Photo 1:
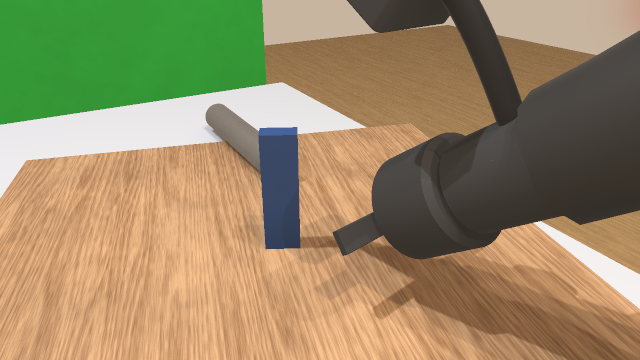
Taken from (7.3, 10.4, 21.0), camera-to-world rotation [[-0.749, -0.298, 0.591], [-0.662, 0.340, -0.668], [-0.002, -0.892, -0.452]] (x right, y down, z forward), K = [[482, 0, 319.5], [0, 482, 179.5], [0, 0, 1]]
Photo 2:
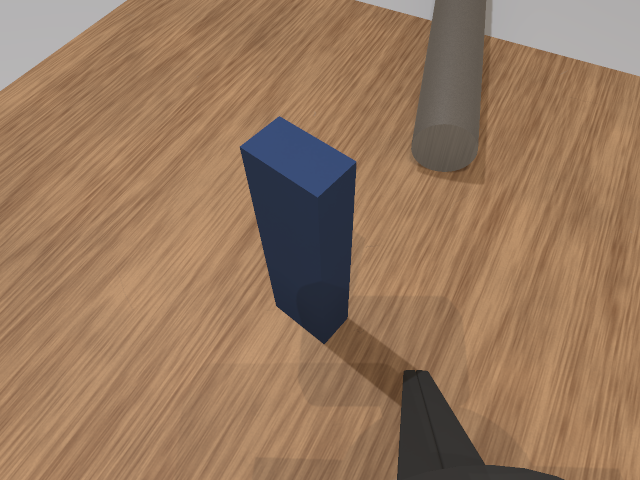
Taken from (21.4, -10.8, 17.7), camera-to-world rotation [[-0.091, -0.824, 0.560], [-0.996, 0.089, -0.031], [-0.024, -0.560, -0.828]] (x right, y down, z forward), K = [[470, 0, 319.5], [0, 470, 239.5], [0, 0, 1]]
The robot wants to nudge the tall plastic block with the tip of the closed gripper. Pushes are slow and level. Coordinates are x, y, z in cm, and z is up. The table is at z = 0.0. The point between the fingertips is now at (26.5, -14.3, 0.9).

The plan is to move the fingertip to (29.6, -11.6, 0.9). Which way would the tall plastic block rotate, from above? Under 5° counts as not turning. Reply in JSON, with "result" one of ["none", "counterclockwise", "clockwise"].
{"result": "counterclockwise"}

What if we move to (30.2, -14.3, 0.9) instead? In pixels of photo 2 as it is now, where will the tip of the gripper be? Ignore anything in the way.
(397, 284)
